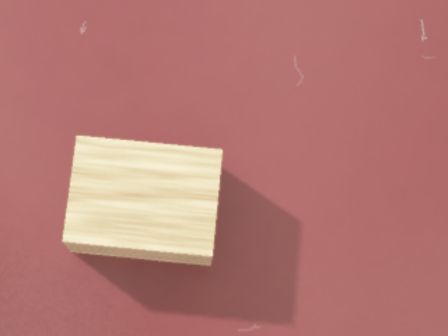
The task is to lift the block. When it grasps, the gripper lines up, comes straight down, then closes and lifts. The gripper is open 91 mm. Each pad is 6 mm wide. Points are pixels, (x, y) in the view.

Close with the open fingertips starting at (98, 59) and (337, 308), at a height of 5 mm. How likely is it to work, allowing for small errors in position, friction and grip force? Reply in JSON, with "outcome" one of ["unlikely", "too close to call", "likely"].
{"outcome": "unlikely"}
